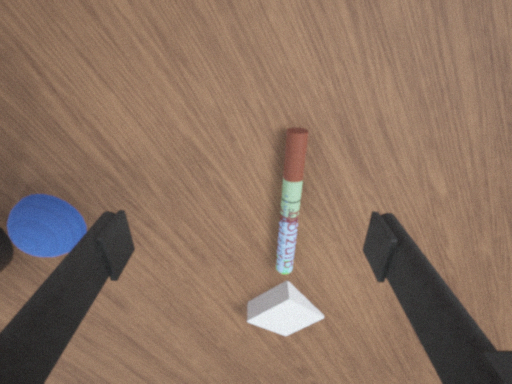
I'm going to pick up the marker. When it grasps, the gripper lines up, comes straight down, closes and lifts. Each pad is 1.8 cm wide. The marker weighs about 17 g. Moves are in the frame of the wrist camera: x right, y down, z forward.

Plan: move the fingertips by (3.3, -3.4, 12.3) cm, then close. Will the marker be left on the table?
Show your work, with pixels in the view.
Open fingertips: (238, 167) and (346, 168)
Their height above the table: 0.6 cm
Way in: clear.
The fingers overlap it by 1.0 cm from their tips.
Width at the pads: 1.5 cm
Once gripped, the pads press on it head-on.
Weight: about 17 g
Center of mass: (290, 208), 3.5 cm horizontally from the middle of where it's gripped
The pads can hold that.
Answer: No

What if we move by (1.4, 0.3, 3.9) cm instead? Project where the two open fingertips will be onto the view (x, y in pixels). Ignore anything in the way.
(192, 226) and (363, 226)

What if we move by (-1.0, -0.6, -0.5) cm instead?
(96, 214) and (345, 215)
